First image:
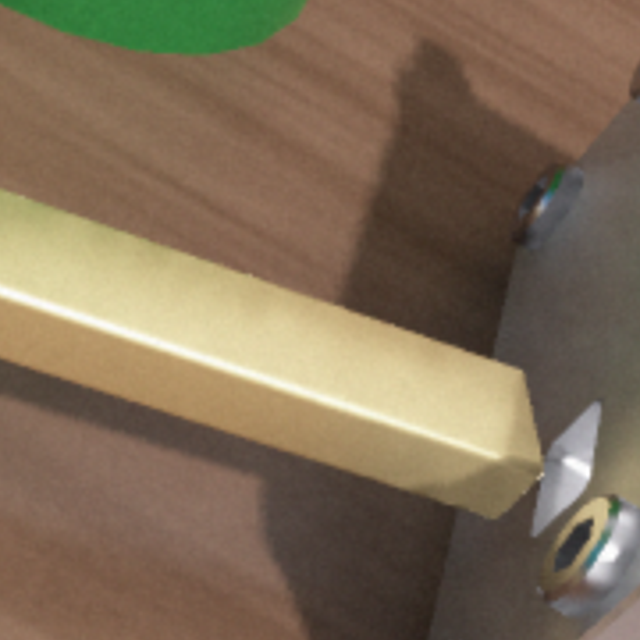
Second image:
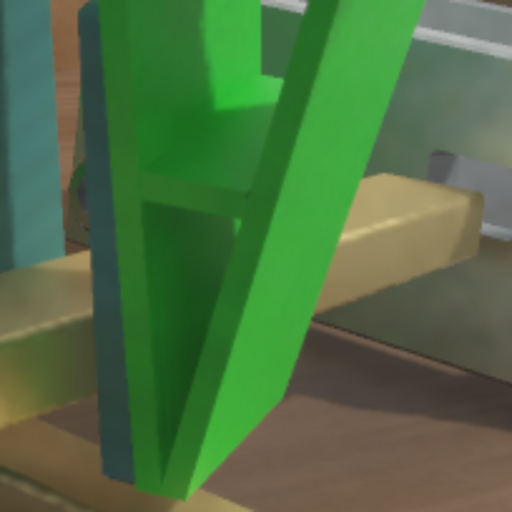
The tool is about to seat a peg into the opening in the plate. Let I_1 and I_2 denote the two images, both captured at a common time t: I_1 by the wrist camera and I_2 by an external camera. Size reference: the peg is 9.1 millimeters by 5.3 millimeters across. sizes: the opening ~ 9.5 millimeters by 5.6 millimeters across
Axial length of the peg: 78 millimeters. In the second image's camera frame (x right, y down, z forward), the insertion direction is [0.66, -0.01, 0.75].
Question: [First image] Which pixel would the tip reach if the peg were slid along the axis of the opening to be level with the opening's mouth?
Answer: (551, 469)
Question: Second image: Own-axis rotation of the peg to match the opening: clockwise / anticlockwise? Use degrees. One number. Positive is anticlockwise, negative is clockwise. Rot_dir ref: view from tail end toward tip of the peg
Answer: 0
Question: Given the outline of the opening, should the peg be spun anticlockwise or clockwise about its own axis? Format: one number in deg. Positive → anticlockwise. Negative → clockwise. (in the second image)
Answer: 0
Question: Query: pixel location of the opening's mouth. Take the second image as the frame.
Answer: (471, 194)
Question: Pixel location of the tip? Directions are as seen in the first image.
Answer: (511, 445)
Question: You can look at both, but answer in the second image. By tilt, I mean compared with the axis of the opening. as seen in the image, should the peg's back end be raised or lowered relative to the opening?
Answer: it should be raised.
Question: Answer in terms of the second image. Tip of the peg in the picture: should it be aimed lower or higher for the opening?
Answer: lower
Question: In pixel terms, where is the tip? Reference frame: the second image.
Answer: (428, 214)
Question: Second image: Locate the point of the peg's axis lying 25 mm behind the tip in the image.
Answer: (291, 257)
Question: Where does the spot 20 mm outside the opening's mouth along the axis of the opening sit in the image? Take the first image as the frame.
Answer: (289, 306)
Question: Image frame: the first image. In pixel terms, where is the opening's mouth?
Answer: (566, 467)
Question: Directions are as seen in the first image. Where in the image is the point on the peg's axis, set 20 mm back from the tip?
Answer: (233, 352)
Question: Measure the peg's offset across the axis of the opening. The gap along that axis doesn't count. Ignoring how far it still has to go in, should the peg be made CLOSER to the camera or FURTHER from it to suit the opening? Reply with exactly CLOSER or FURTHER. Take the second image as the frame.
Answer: CLOSER
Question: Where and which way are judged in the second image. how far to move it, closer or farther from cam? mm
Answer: closer, 2 mm
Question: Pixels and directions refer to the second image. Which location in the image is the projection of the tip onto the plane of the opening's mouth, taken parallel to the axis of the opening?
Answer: (453, 212)
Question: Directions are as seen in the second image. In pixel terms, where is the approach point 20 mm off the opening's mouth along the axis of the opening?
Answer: (294, 211)
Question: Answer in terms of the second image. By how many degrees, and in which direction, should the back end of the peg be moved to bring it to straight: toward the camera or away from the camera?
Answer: 18°, away from the camera
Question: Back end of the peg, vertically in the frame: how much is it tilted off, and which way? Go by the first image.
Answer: 10°, down
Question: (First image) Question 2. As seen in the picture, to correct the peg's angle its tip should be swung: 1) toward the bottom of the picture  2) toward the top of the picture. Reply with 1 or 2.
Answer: 1
